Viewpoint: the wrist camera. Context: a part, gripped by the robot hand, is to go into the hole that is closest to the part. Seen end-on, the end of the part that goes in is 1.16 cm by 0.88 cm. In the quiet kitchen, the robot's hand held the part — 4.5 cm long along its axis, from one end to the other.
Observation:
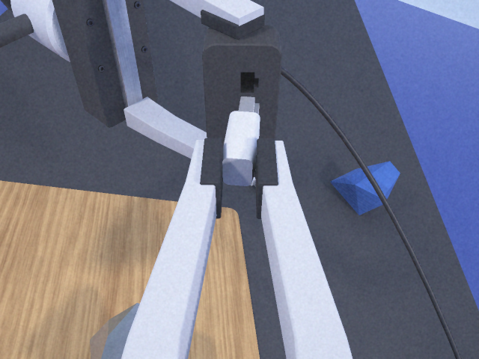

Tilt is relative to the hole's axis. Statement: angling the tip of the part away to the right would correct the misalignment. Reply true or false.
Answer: false
